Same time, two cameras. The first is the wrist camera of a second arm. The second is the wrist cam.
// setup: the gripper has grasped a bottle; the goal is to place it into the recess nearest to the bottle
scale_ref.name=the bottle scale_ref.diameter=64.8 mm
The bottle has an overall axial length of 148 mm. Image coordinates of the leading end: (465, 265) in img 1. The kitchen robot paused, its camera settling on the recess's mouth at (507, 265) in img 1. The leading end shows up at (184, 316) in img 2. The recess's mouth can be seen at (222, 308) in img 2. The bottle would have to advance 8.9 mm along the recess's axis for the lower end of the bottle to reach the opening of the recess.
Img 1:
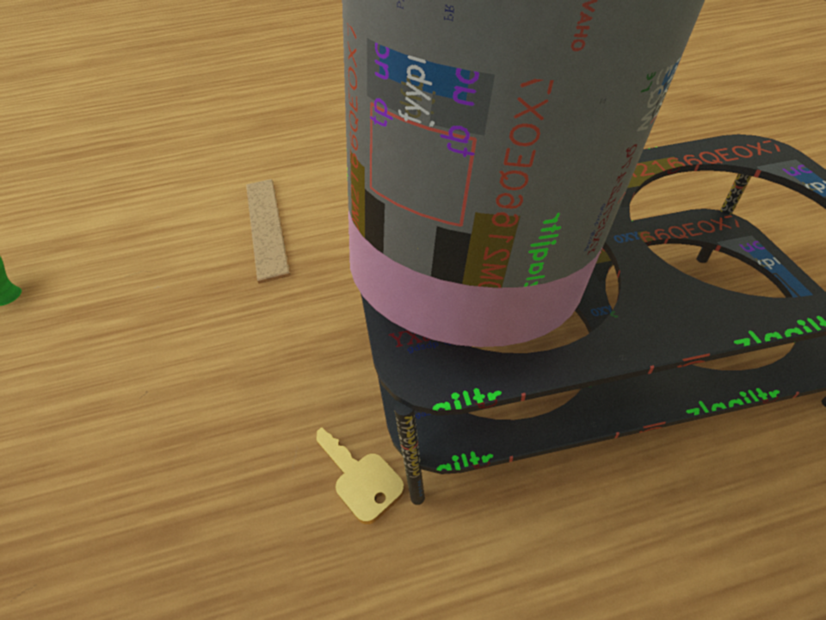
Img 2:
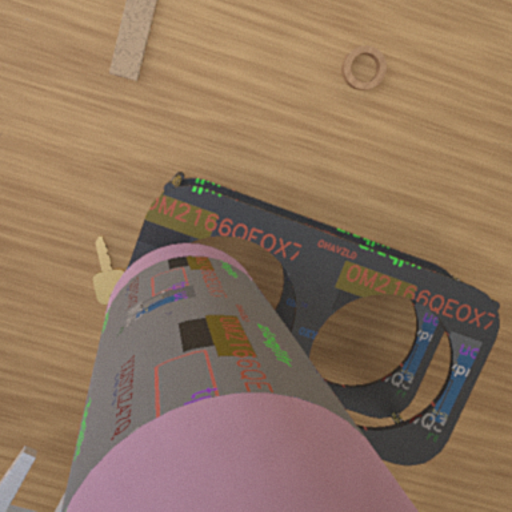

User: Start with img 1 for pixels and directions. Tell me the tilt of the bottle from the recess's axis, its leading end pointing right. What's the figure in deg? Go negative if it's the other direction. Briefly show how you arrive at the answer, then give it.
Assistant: Leading end at (465, 265)
50 mm back along its center line: (498, 82)
If it were straight, that would be at (468, 89)
The difference has a component of 28.3 px right
At about 4.81 px/mm, that's 28.3 / 4.81 = 5.9 mm
Its rear end leans asin(5.9 / 50) = 7° that way, so its leading end points left
Final answer: -7
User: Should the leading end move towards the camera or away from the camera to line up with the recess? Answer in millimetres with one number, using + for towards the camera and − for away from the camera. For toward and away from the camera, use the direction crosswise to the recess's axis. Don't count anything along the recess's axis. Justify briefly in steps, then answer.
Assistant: Img 1: leading end at (465, 265), recess at (507, 265)
Img 2: leading end at (184, 316), recess at (222, 308)
Let g be the gap along the axis, d the offset away from img 1's camera, and s the offset to the right in img 1
s ≈ -12.2 mm
In img 1 it looks -0.9 mm out along the axis: 0.73 g + 0.69 d + 0.04 s = -0.9
In img 2 it looks 2.7 mm out along the axis: 0.38 g - 0.69 d + 0.62 s = 2.7
Solving: g = 8.9 mm, d = -10.0 mm
Final answer: -10.0
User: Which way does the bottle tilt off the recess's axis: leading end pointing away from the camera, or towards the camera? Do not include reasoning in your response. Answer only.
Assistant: towards
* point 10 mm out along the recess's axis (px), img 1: (509, 240)
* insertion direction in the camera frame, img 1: [0.06, 0.66, 0.75]
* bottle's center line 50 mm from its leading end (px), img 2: (198, 381)
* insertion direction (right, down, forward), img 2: [-0.02, -0.13, 0.99]
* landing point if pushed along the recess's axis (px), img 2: (186, 308)
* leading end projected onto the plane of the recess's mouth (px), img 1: (464, 287)
